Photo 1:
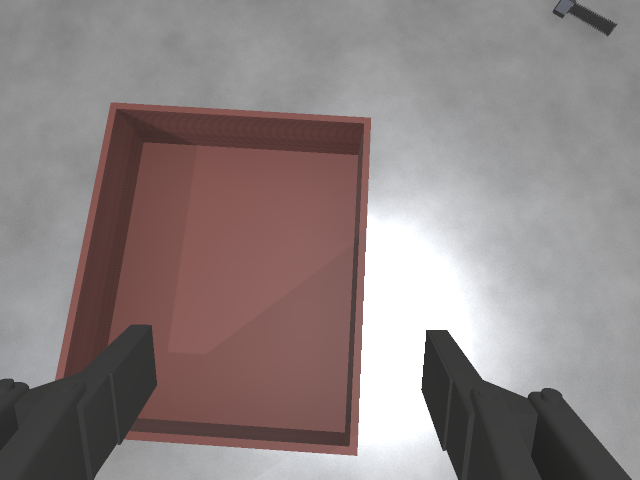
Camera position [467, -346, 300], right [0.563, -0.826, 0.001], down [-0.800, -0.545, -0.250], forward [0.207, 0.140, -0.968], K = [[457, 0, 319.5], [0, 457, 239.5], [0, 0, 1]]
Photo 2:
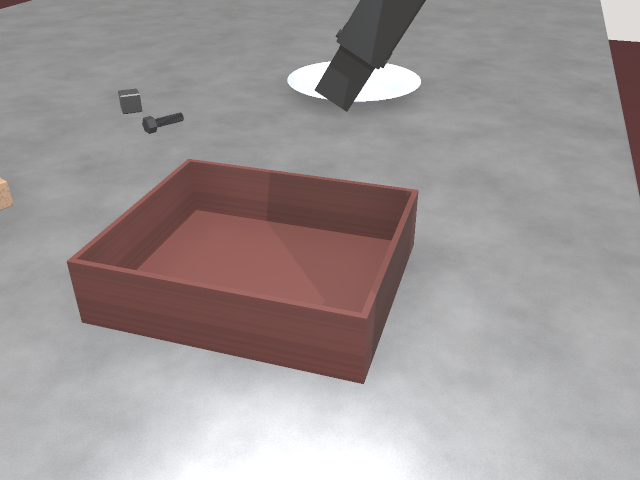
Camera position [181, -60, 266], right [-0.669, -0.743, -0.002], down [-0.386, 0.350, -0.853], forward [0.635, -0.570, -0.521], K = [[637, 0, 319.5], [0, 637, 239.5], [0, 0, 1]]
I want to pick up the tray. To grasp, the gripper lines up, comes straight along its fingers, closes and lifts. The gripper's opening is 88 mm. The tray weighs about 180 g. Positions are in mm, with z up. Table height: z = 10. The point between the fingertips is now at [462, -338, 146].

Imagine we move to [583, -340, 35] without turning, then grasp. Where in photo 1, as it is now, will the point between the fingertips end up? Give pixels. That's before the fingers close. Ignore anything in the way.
[416, 191]

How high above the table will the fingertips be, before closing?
25 mm

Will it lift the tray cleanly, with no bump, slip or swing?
Yes
